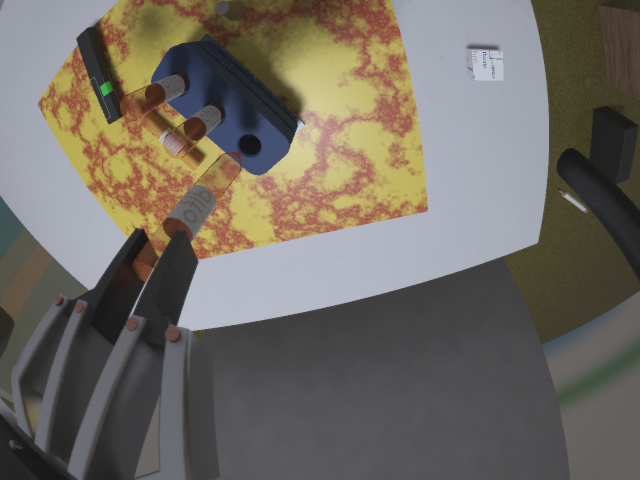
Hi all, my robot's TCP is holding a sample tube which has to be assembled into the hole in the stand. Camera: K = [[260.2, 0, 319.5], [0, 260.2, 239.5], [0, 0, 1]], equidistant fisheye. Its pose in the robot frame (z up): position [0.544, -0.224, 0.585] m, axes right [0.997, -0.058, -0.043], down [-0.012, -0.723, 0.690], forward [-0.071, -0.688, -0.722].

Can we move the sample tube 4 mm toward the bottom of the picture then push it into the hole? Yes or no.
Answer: No. Swing the sample tube's rear end 4.9° right, pivoting on its leading end. Then make that move, and guide it straight in.
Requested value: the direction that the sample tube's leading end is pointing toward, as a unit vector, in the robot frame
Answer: [0.08, -0.01, -1.00]
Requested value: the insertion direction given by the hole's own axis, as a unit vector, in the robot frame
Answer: [0.00, 0.00, -1.00]
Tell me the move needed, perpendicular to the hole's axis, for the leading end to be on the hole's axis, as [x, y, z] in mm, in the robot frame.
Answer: [-0.1, -4.4, 0.0]
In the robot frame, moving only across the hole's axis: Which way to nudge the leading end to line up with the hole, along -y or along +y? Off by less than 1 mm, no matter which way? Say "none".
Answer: -y
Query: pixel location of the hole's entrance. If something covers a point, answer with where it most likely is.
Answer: (249, 145)
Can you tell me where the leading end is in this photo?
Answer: (238, 154)
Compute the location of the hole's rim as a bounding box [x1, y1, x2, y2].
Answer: [238, 135, 260, 156]
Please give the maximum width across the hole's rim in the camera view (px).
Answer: 23
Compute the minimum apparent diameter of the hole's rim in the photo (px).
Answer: 20
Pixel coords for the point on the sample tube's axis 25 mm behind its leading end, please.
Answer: (222, 172)
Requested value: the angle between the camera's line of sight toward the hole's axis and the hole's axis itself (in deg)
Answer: 28.4
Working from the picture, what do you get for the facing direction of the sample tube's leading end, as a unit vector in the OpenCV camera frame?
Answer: [0.13, -0.68, 0.72]
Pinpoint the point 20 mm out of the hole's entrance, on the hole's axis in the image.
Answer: (241, 157)
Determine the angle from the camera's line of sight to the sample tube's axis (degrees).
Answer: 34.6
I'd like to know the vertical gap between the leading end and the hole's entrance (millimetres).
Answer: 25
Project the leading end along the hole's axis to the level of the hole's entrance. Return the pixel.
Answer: (248, 140)
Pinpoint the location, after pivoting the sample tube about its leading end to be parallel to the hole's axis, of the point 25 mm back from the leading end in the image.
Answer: (226, 172)
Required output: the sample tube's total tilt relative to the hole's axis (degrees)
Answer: 4.9
